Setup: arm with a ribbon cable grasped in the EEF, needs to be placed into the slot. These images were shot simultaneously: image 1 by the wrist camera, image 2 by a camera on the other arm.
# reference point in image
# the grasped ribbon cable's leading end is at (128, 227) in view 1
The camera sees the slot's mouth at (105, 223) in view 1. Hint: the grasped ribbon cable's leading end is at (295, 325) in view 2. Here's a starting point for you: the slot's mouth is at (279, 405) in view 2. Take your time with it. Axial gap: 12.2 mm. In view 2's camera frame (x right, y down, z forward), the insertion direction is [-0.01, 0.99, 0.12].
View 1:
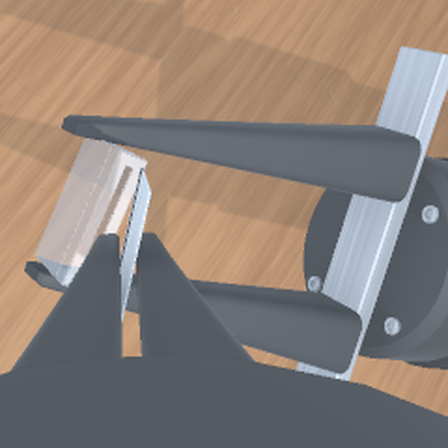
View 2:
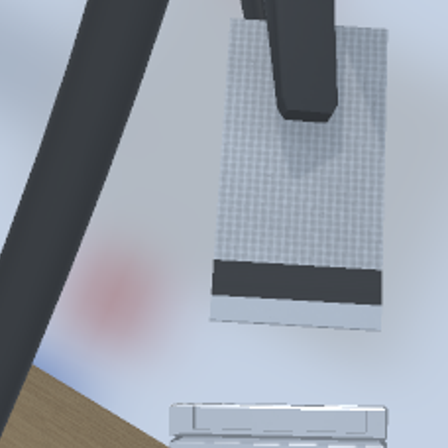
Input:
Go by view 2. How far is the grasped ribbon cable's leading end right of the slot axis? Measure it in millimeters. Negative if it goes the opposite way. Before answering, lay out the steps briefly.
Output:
Tip at (295, 325), slot at (279, 405)
Gap along the axis ≈ 12.2 mm
Pushed straight in, it lands at (294, 405)
Its miss has a component of 15.1 px right
Scale that way ≈ 6.46 px/mm
Offset = 15.1 / 6.46 = 2.3 mm
Answer: 2.3
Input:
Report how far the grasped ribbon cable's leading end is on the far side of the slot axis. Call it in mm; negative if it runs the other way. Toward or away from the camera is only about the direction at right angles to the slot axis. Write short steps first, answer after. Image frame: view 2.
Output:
View 2: tip at (295, 325), slot at (279, 405)
View 1: tip at (128, 227), slot at (105, 223)
Let g be the gap along the axis, d the offset away from view 2's camera, and s the offset to the right in view 2
s ≈ 2.3 mm
In view 2 it looks 12.2 mm out along the axis: 1.0 g + 0.04 d = 12.2
In view 1 it looks 4.5 mm out along the axis: 0.4 g - 0.84 d - 0.37 s = 4.5
Solving: g = 12.2 mm, d = -0.6 mm
Answer: -0.6
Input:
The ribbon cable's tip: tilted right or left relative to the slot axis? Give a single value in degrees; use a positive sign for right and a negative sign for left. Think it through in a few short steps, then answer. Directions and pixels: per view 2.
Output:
Tip at (295, 325)
30 mm back along its center line: (303, 151)
If it were straight, that would be at (298, 122)
The difference has a component of 6.1 px right
At about 6.45 px/mm, that's 6.1 / 6.45 = 0.9 mm
Its tail end leans asin(0.9 / 30) = 2° that way, so its tip points left
Answer: -2
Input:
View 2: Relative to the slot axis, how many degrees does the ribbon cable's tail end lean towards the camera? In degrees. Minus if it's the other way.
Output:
-21
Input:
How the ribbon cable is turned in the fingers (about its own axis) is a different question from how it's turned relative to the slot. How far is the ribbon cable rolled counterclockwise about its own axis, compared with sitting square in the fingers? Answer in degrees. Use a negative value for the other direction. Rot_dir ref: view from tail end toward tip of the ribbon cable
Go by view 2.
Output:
-15
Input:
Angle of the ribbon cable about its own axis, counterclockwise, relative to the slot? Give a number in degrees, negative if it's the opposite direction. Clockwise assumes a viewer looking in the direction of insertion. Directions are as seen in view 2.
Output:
11
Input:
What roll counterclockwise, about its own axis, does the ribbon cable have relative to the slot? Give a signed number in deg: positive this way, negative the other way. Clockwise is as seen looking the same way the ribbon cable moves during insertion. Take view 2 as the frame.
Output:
11
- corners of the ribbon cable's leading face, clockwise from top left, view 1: (140, 169), (143, 169), (117, 285), (114, 284)
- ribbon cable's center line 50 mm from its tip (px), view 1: (131, 270)
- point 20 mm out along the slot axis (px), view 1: (136, 247)
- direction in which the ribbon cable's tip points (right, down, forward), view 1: [0.01, -0.12, 0.99]
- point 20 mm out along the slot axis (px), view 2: (280, 273)
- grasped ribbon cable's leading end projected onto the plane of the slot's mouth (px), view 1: (110, 213)
